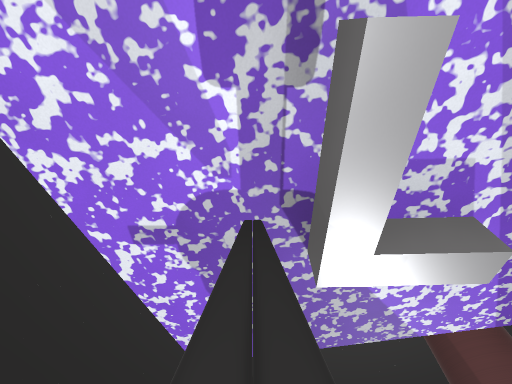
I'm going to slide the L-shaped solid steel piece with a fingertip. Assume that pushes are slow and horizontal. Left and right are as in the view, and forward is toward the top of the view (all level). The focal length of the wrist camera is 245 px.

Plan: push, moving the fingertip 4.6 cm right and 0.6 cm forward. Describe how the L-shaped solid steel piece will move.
It slides along with almost no turn.
